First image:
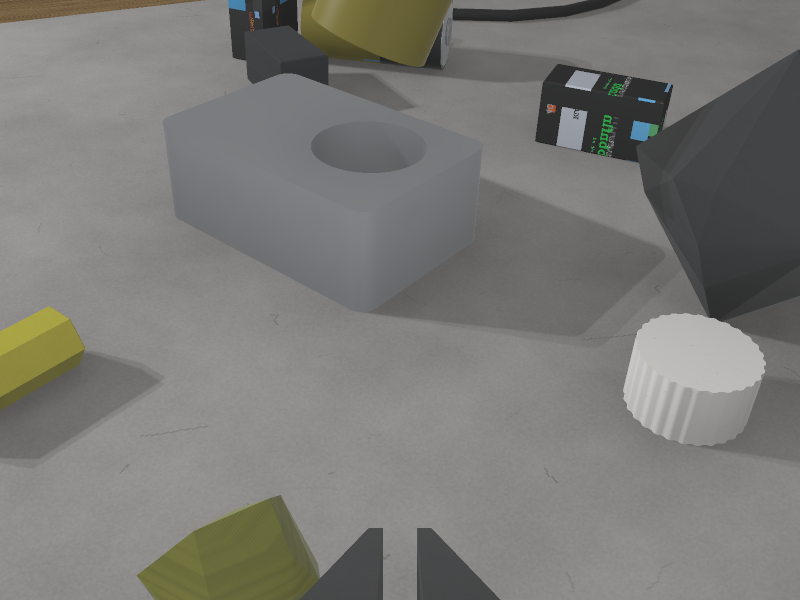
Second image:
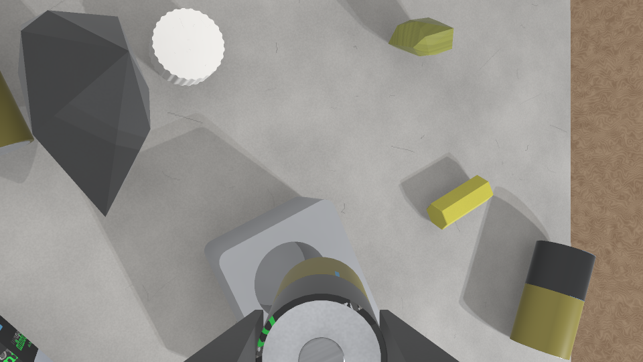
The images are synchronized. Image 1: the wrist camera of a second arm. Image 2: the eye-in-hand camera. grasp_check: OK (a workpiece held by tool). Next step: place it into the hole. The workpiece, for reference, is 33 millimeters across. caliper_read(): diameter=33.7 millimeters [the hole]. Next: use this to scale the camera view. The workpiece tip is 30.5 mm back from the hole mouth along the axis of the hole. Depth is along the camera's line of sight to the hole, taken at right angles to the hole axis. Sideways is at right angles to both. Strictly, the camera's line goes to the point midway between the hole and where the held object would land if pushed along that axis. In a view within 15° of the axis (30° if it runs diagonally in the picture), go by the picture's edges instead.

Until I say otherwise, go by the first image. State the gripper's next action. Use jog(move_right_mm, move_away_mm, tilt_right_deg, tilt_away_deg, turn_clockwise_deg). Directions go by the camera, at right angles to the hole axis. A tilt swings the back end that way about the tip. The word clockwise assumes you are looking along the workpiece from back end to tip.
jog(0.7, -1.4, -22, -9, 0)
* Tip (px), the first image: [368, 40]
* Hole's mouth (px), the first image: [369, 145]
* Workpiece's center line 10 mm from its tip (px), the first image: [382, 5]
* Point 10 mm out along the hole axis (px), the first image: [369, 113]
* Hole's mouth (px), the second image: [292, 281]
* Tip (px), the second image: [321, 301]
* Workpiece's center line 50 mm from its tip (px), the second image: [321, 345]
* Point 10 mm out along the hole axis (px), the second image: [301, 285]
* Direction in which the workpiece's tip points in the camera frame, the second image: [0.00, 0.00, 1.00]
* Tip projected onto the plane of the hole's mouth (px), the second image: [292, 284]
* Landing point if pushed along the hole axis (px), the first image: [366, 143]

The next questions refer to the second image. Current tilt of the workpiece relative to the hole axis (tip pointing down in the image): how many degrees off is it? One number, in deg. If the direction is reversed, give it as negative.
-12

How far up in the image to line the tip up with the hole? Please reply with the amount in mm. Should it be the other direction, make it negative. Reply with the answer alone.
1.3
